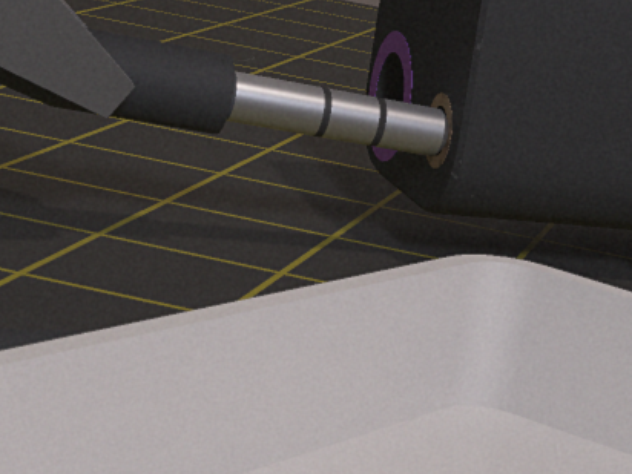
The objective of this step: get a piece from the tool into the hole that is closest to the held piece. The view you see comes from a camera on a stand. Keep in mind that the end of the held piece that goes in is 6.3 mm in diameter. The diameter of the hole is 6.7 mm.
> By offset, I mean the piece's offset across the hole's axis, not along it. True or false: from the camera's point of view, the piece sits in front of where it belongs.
True
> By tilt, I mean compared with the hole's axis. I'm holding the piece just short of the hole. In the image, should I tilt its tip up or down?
Up
